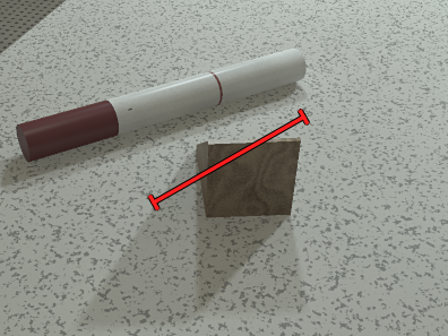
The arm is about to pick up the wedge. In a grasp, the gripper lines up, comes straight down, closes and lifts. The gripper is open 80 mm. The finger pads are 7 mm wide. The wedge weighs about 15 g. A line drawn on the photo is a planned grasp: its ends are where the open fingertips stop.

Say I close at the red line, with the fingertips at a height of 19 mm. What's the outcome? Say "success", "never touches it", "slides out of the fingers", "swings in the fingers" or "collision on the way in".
slides out of the fingers
